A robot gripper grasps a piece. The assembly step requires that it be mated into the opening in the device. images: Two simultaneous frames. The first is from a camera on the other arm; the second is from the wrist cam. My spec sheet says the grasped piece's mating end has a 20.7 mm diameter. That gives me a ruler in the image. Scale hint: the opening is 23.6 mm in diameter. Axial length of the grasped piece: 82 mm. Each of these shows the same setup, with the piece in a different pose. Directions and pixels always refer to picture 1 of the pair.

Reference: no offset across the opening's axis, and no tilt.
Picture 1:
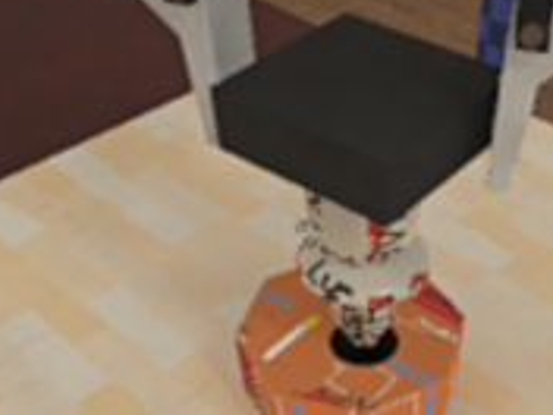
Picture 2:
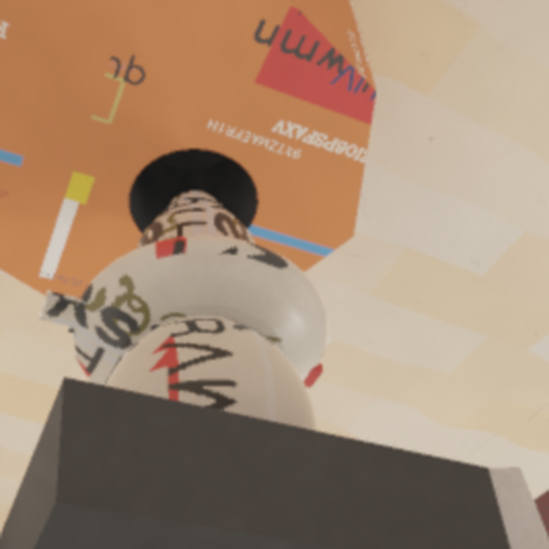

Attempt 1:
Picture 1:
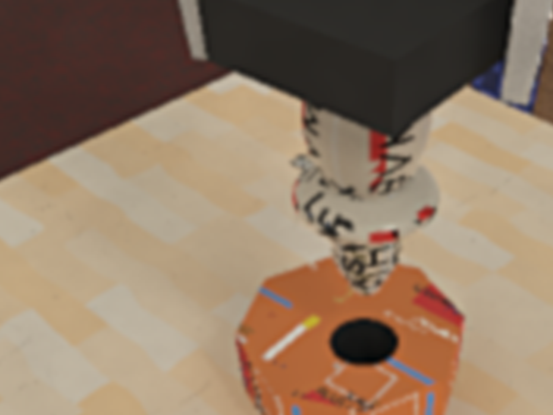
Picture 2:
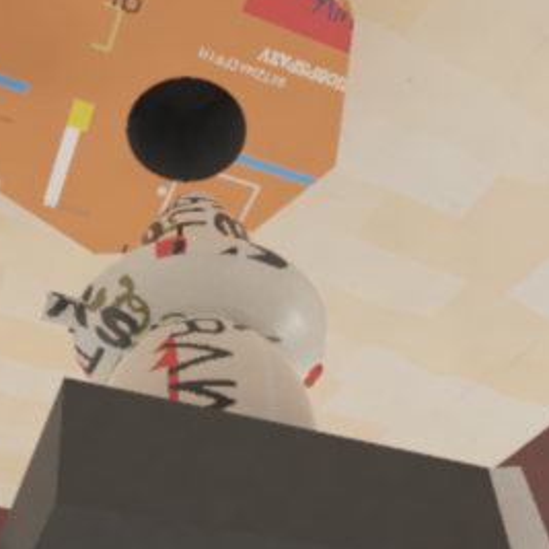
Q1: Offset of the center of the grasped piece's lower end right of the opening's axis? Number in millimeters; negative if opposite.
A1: 1
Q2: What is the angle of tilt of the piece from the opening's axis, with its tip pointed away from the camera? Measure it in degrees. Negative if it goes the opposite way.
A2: 0.1
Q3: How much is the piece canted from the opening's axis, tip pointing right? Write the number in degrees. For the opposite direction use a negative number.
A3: 0.1
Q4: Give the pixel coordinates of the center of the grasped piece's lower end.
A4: [366, 285]
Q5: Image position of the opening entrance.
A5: [364, 341]
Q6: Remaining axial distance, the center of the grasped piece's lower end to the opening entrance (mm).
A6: 23 mm

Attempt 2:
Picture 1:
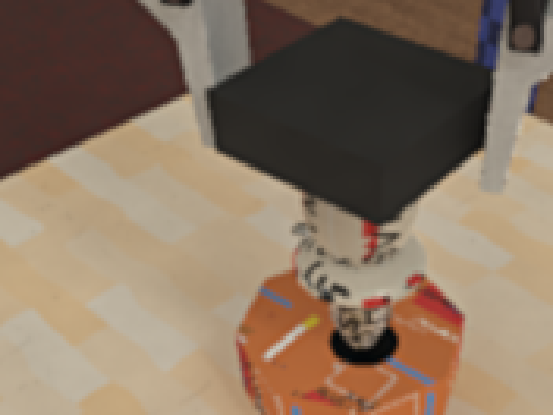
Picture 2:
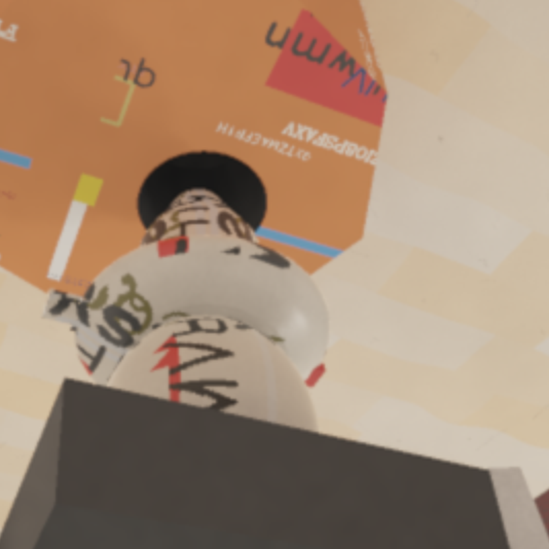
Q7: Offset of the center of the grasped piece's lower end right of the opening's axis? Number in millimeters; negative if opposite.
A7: -1
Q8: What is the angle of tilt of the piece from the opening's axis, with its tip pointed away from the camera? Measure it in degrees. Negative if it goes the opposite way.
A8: -0.6
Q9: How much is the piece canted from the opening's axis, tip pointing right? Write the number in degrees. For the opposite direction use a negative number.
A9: 0.4
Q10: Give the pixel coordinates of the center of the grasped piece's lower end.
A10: [361, 338]
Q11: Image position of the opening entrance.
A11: [364, 341]
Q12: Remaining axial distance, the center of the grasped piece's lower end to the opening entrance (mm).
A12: 1 mm
